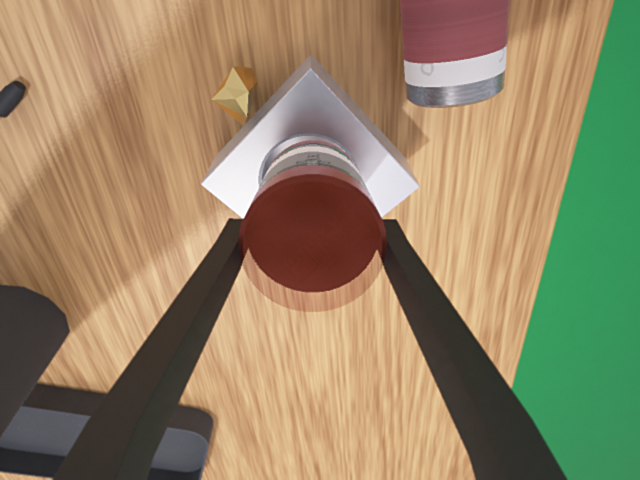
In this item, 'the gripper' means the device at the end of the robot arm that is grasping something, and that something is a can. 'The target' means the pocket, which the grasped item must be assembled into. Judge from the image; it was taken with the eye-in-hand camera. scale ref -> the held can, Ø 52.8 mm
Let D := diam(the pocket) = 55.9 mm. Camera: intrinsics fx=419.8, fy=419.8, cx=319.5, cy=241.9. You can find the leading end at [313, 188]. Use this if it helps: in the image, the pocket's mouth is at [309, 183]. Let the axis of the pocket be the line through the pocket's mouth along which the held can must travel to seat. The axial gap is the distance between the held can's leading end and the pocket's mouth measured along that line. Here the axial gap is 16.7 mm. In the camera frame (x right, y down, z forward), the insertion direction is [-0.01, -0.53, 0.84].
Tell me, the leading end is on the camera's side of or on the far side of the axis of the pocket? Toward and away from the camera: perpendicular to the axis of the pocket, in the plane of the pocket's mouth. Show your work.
Leading end at [313, 188], pocket at [309, 183]
Gap along the axis ≈ 16.7 mm
Pushed straight in, it lands at [313, 176]
Its miss has a component of 7.0 px towards the camera
Scale that way ≈ 1.58 px/mm
Offset = 7.0 / 1.58 = 4.4 mm
Answer: camera's side
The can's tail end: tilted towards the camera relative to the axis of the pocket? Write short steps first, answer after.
If it were straight, the can would be seen about 25° from end-on
It's seen about 14° from end-on
Its tail end leans 25 - 14 = 11° towards the camera, so its leading end points away from the camera
Answer: yes
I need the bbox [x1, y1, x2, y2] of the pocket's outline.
[261, 137, 356, 224]
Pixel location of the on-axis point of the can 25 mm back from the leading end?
[313, 200]
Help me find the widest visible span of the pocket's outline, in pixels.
95
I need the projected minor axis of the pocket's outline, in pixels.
87
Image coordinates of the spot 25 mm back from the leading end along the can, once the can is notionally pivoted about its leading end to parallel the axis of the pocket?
[313, 210]
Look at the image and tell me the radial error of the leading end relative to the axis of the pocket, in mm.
5.1
